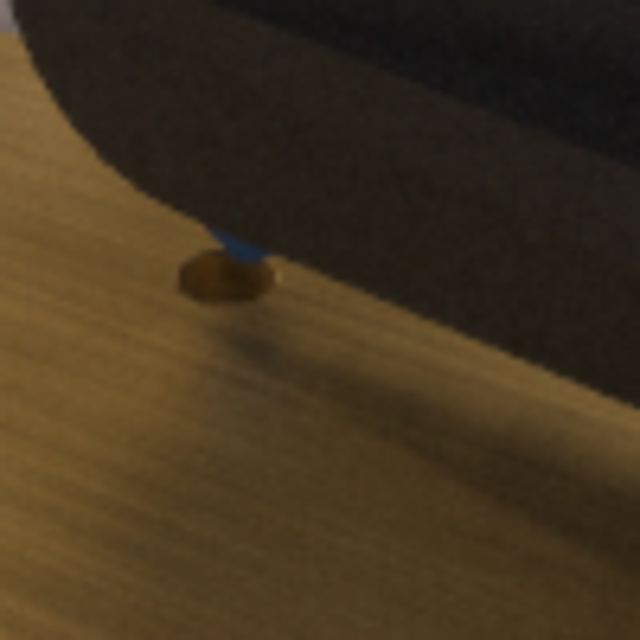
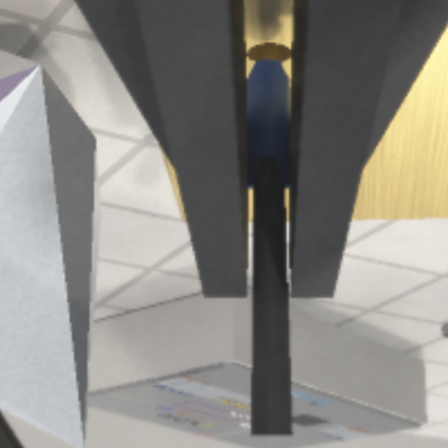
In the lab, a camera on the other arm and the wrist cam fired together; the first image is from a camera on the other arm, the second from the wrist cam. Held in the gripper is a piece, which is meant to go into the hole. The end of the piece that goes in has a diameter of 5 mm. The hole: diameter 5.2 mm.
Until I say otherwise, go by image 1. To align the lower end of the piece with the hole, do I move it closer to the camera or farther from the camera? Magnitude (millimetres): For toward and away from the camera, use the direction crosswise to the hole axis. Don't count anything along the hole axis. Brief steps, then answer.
Image 1: leading end at (260, 248), hole at (225, 276)
Image 2: leading end at (267, 62), hole at (269, 54)
Let g be the gap along the axis, d the offset away from image 1's camera, and s the offset to the right in image 1
s ≈ 1.8 mm
In image 1 it looks 1.4 mm out along the axis: 0.85 g + 0.53 d = 1.4
In image 2 it looks -0.2 mm across the axis (right is positive): -0.77 d - 0.63 s = -0.2
Solving: g = 2.4 mm, d = -1.2 mm
So: farther, 1.2 mm
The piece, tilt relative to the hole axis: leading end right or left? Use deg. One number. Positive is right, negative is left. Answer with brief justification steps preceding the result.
Leading end at (260, 248)
10 mm back along its center line: (214, 68)
If it were straight, that would be at (253, 74)
The difference has a component of 38.5 px left
At about 20.18 px/mm, that's 38.5 / 20.18 = 1.9 mm
Its rear end leans asin(1.9 / 10) = 11° that way, so its leading end points right
So: 11
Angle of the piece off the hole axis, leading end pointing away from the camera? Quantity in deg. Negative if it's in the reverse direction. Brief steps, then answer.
If it were straight, the piece would be seen about 58° from end-on
It's seen about 67° from end-on
Its rear end leans 67 - 58 = 9° farther from the camera, so its leading end points closer to the camera
So: -9
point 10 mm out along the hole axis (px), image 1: (217, 106)
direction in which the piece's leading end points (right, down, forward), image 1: [0.23, 0.92, 0.31]
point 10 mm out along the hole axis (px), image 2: (269, 130)
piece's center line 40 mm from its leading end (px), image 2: (271, 413)
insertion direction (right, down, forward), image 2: [0.00, -0.92, 0.39]
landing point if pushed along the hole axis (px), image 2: (267, 45)
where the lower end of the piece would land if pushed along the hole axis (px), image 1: (262, 287)
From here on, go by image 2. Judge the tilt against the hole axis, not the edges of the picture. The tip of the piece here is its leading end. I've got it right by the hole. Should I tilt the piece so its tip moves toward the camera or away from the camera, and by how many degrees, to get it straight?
Tip away from the camera, 14°
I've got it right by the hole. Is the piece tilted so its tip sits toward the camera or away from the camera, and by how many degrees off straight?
Tip toward the camera, 14°
